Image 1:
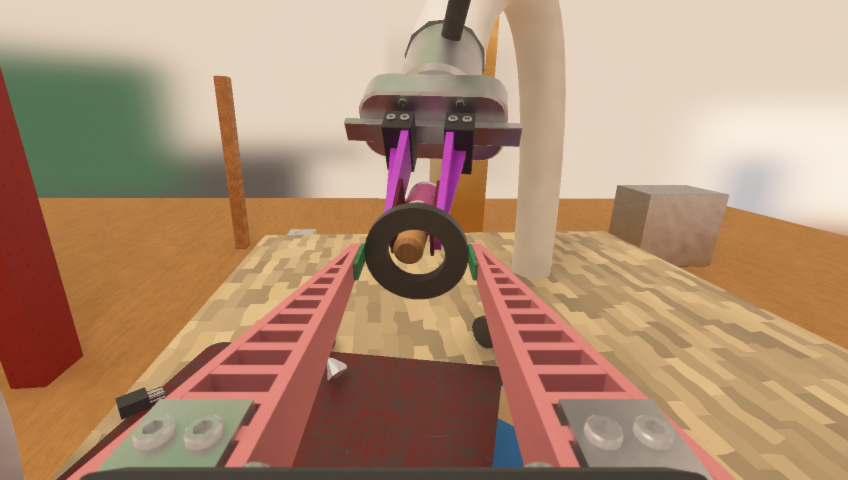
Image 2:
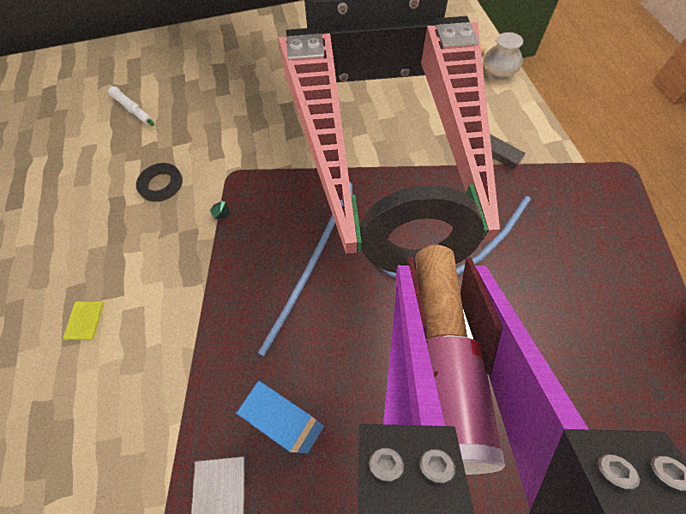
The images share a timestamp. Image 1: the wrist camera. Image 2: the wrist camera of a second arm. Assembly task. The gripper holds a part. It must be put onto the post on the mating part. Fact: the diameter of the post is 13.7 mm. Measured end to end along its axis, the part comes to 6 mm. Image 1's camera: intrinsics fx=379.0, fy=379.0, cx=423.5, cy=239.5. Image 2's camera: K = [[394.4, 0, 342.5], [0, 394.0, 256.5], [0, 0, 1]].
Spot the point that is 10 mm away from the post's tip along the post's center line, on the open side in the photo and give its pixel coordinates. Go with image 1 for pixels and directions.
[403, 264]

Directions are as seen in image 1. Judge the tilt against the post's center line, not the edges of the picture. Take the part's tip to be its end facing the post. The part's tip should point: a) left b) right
b

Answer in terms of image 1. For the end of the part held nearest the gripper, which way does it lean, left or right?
right

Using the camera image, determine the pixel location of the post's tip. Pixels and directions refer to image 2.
[433, 252]

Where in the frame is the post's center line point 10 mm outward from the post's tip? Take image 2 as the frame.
[431, 231]

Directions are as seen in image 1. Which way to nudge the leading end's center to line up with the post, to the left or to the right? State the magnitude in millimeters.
3.7 mm left

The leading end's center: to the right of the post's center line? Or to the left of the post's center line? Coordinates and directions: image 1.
Right

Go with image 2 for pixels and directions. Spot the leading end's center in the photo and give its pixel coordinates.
[421, 241]

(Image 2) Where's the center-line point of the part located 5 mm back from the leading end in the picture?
[419, 230]

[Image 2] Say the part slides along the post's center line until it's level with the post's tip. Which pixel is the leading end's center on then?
[421, 247]

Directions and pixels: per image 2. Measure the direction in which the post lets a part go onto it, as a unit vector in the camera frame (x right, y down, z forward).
[-0.03, 0.81, -0.59]

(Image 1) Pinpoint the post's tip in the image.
[407, 253]

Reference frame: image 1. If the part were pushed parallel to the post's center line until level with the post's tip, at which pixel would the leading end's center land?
[418, 247]

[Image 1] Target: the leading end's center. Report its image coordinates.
[417, 249]

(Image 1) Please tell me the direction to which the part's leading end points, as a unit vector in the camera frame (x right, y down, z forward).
[0.09, -0.45, 0.89]

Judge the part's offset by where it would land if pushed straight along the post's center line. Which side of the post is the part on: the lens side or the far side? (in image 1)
the lens side

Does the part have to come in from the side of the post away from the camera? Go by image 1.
No

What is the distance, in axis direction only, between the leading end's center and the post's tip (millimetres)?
2.5

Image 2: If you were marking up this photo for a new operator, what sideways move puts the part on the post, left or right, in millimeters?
Right, 4.0 mm
